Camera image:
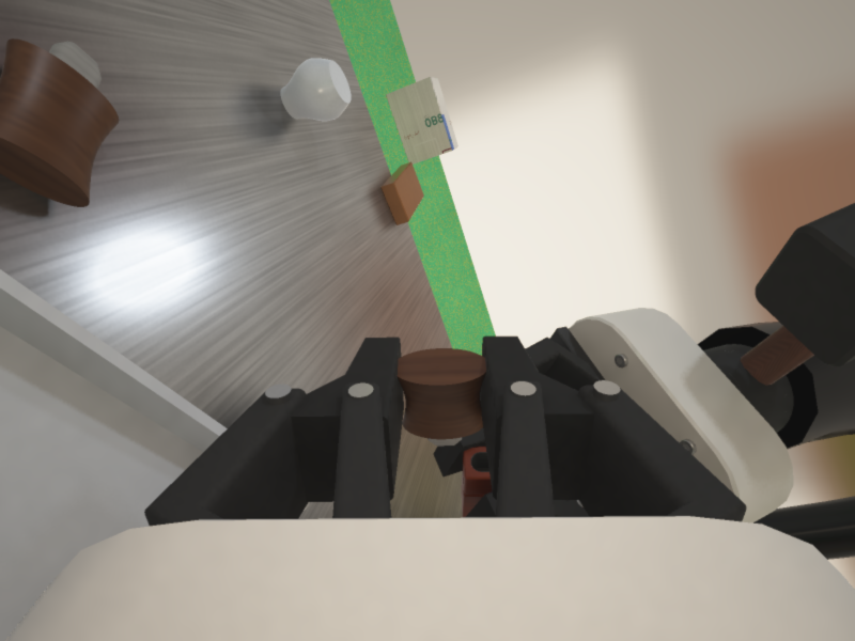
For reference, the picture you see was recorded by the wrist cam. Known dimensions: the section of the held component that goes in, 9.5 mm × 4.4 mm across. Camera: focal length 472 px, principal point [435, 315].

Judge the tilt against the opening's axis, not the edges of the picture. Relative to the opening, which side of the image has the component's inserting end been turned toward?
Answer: Right
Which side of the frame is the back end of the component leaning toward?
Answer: Left
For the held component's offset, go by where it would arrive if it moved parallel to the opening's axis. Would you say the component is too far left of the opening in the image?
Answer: Yes
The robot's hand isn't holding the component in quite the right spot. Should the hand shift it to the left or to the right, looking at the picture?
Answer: It should shift it to the right.
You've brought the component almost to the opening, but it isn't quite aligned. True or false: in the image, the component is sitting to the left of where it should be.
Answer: True
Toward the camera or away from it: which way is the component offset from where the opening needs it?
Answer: Toward
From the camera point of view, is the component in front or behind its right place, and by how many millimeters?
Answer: In front, 1 mm
